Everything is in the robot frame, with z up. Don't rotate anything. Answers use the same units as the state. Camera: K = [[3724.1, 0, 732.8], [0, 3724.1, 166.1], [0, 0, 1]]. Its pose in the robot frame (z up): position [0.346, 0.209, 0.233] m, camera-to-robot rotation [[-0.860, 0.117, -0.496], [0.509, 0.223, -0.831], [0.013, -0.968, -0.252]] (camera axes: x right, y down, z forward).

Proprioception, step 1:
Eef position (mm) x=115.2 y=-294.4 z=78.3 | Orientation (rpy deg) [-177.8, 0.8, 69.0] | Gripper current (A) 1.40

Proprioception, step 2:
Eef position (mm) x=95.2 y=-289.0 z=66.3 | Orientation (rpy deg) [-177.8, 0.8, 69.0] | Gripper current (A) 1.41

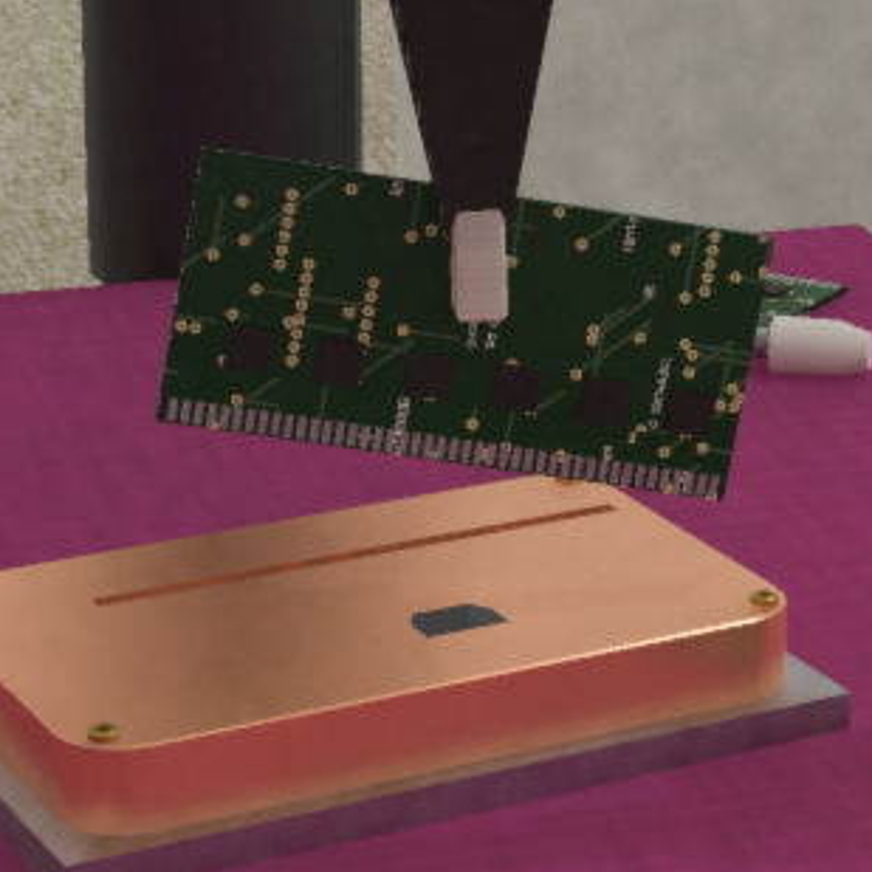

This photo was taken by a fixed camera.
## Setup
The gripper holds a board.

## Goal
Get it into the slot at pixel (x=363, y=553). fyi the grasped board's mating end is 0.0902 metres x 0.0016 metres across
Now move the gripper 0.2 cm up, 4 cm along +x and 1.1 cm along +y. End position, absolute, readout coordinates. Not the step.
x=135.2 y=-278.0 z=68.3
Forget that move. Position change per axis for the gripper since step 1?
x=-20.0 y=5.4 z=-12.0
